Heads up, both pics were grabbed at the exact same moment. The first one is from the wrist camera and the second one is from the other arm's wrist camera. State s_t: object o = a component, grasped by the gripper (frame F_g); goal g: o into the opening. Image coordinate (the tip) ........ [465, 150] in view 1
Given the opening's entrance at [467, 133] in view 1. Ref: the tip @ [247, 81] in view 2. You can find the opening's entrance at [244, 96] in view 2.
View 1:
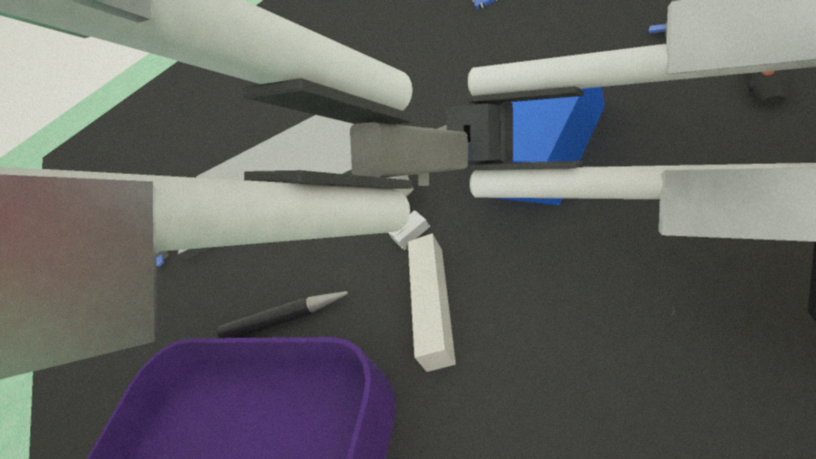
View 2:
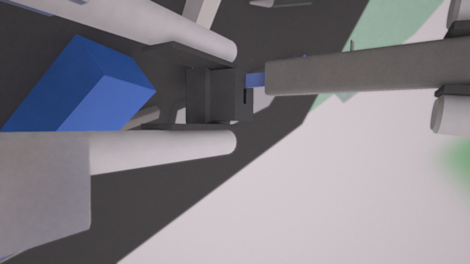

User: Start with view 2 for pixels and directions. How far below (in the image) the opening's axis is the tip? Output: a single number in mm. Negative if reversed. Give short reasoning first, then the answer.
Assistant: Tip at [247, 81], opening at [244, 96]
Gap along the axis ≈ 0.7 mm
Pushed straight in, it lands at [245, 81]
Its miss has a component of 14.9 px toward the top of the picture
Scale that way ≈ 2.45 px/mm
Offset = 14.9 / 2.45 = 6.1 mm
Answer: -6.1
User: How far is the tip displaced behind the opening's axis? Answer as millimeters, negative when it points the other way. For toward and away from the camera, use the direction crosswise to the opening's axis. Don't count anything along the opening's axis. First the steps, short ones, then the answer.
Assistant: View 2: tip at [247, 81], opening at [244, 96]
View 1: tip at [465, 150], opening at [467, 133]
Let g be the gap along the axis, d the offset away from view 2's camera, and s the offset downward in view 2
s ≈ -6.1 mm
In view 2 it looks 1.2 mm out along the axis: 0.89 g + 0.45 d + 0.01 s = 1.2
In view 1 it looks 0.2 mm out along the axis: 0.4 g + 0.89 d + 0.2 s = 0.2
Solving: g = 0.8 mm, d = 1.2 mm
Answer: 1.2
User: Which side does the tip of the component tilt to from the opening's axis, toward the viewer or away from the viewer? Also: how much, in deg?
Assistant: away, 6°
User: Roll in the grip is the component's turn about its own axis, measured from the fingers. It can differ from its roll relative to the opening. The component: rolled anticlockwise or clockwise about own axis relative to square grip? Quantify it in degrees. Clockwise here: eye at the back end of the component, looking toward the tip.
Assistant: anticlockwise, 1°
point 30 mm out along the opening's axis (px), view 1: [428, 132]
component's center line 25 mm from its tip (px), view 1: [441, 150]
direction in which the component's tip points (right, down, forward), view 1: [0.41, -0.15, 0.90]
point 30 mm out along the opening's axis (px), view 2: [319, 92]
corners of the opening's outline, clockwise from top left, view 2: [243, 88], [246, 89], [246, 104], [243, 103]
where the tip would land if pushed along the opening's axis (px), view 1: [466, 150]
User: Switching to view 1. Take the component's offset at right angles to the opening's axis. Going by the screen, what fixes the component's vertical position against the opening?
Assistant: Bring it higher
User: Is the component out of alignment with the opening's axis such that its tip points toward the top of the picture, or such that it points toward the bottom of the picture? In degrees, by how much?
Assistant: down, 1°
